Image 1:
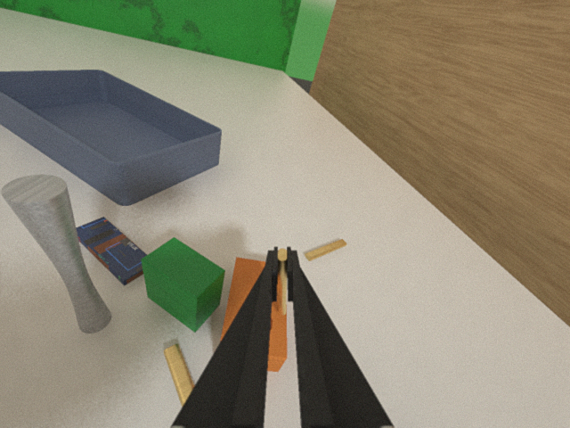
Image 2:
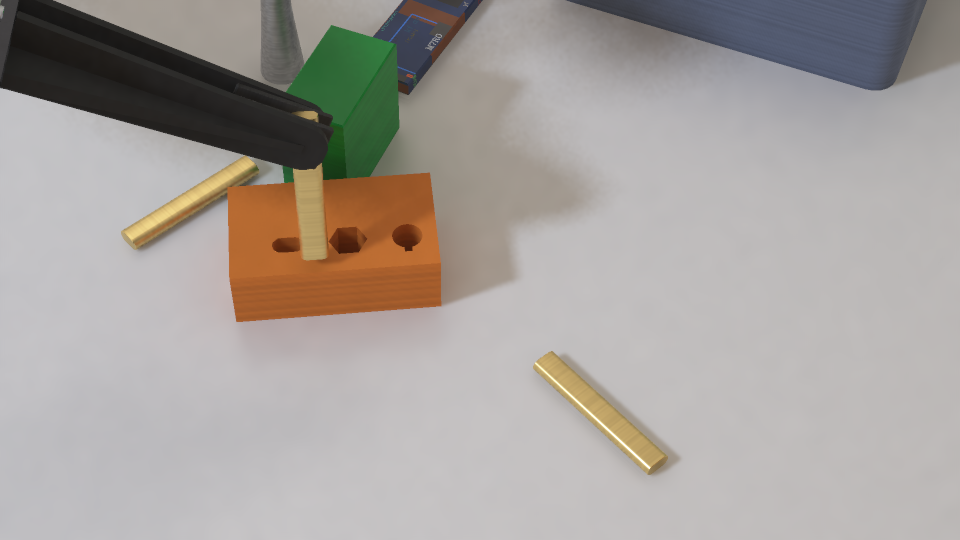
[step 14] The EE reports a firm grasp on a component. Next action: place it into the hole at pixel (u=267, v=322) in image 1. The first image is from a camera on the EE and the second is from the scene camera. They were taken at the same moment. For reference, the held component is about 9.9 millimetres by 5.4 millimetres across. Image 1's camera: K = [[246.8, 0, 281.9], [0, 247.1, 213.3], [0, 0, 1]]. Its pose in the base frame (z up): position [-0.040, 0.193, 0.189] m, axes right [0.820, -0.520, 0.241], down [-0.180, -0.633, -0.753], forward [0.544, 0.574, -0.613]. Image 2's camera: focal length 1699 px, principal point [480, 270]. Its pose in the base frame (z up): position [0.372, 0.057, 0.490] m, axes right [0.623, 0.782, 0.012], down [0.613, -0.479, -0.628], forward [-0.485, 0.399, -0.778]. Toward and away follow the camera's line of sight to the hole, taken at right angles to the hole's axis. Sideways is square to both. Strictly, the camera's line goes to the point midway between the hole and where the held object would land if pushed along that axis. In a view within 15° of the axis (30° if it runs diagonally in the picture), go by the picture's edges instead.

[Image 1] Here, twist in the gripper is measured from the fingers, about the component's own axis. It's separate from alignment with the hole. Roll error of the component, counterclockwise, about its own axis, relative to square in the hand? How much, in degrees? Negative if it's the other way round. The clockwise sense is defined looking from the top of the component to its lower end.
0.0
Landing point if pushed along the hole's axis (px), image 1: [281, 311]
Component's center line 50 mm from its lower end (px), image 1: [282, 263]
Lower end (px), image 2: [314, 255]
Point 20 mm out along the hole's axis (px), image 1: [274, 307]
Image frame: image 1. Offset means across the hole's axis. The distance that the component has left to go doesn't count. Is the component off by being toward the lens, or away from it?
Away from the lens, 12.1 mm.
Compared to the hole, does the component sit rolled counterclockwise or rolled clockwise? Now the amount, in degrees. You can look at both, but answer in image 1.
0.0 degrees
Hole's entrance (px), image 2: [288, 244]
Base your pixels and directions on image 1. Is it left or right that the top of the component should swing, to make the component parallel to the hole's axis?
Right
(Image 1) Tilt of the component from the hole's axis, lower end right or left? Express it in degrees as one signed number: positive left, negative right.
-13.1
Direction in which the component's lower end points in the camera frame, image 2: [0.01, 0.80, 0.60]
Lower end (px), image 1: [282, 309]
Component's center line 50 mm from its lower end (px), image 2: [304, 135]
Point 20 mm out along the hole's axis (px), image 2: [283, 207]
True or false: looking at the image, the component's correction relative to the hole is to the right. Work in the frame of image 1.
False
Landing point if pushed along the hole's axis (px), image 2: [315, 263]
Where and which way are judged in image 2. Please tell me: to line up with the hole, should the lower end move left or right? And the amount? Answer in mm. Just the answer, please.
Left, 8.9 mm
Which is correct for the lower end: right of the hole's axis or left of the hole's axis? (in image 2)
Right
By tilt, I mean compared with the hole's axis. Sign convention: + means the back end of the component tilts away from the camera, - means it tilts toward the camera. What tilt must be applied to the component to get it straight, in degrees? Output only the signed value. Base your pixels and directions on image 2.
-13.9
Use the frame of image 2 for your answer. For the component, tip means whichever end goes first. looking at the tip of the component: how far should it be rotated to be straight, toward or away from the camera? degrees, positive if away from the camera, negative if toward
+13.9°
